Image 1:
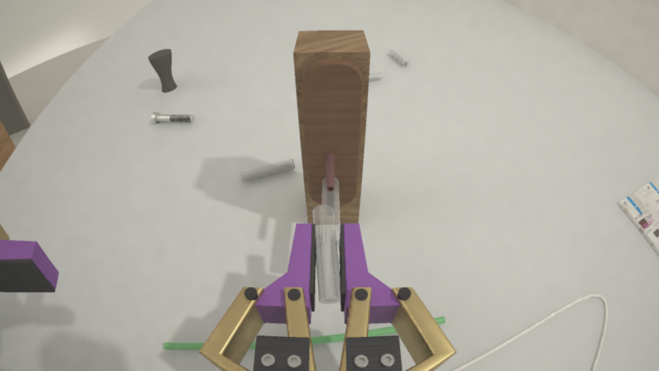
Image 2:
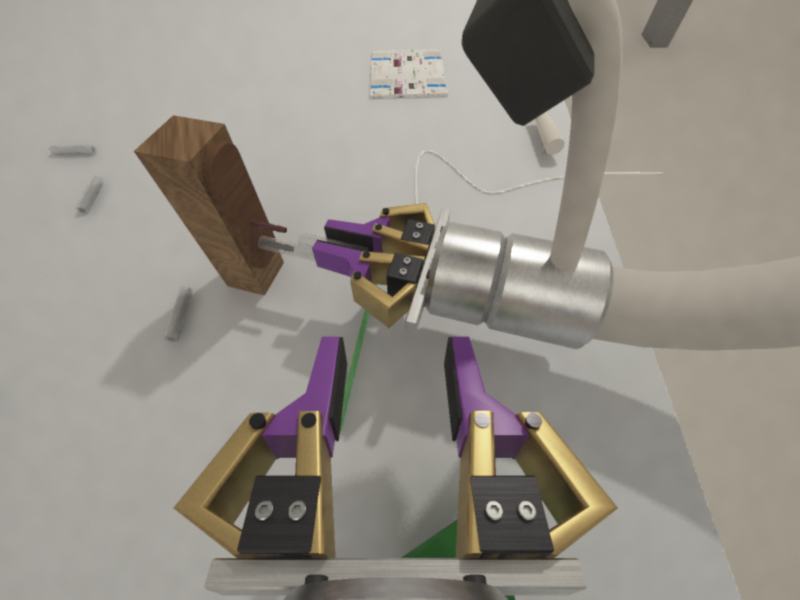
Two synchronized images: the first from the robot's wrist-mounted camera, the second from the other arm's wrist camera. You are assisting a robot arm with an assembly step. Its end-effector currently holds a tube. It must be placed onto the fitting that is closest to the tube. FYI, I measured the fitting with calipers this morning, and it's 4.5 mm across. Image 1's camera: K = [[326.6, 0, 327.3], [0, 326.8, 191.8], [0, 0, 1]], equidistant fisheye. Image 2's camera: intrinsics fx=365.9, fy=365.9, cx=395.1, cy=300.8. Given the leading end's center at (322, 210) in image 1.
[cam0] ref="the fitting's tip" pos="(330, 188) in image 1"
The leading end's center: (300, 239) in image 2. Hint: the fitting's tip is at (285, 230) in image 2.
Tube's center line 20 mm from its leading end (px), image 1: (326, 249)
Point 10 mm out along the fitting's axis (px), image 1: (330, 204)
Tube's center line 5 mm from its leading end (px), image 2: (308, 241)
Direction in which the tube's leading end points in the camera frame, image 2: [-0.97, -0.22, 0.03]
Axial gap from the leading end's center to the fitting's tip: 12 mm
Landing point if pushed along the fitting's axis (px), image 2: (284, 236)
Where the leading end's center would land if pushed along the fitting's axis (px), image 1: (323, 191)
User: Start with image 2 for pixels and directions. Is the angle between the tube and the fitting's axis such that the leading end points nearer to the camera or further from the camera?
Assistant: Nearer
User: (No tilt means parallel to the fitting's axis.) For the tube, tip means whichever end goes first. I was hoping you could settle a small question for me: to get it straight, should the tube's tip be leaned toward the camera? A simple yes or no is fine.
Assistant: No
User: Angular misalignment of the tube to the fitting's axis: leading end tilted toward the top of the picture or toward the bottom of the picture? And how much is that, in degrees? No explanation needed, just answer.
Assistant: 1° up
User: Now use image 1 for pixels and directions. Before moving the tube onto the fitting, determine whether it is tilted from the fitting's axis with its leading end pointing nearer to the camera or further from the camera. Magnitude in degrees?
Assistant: 7° nearer
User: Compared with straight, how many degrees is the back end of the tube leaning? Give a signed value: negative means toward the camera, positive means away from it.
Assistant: +7°
